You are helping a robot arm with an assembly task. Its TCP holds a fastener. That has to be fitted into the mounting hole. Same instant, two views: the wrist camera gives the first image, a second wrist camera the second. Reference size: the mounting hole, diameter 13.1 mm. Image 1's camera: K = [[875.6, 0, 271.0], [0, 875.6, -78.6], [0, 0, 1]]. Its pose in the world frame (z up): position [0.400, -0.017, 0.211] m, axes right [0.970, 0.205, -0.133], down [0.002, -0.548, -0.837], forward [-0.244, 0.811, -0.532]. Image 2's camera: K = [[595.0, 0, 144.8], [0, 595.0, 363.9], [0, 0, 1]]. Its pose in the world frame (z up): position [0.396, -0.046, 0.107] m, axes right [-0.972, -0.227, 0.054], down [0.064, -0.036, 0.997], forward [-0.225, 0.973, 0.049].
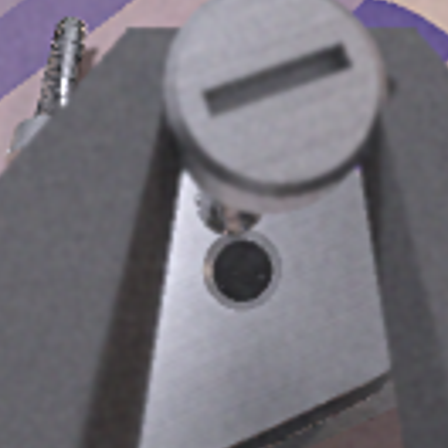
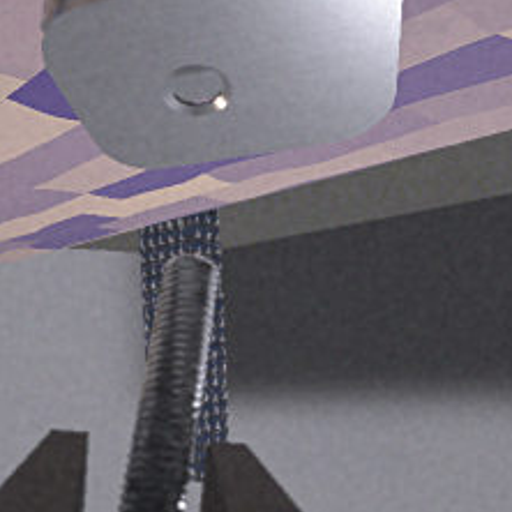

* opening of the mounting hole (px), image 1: (242, 268)
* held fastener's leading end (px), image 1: (229, 200)
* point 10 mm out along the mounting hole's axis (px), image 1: (241, 253)
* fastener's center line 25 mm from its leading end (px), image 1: (242, 169)
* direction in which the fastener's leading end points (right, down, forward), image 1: [-0.11, 0.46, 0.88]
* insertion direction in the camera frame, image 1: [0.00, 0.62, 0.78]
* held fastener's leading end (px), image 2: (192, 269)
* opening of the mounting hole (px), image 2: (196, 91)
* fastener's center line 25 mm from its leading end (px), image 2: (174, 372)
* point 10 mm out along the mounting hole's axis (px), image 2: (194, 126)
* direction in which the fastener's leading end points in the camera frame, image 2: [0.17, -0.87, 0.46]
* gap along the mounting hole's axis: 49.0 mm
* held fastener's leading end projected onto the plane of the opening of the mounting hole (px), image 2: (201, 80)
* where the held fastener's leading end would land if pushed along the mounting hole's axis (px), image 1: (238, 286)

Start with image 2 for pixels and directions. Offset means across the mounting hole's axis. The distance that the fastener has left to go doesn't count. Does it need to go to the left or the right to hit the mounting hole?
left

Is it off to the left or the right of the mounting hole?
right

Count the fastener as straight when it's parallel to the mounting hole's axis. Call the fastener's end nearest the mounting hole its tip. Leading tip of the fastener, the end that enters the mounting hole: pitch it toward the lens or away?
Toward the lens

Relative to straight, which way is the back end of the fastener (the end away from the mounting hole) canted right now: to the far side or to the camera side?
Camera side

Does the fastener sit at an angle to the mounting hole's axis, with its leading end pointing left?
no

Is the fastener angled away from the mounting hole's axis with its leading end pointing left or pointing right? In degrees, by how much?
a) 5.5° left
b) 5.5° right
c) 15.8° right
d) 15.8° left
b

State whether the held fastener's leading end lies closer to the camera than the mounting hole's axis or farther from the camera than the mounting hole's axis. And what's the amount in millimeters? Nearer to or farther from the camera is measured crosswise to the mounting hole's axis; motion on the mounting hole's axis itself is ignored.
3.7 mm closer

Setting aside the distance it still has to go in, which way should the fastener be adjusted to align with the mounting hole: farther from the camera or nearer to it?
Farther
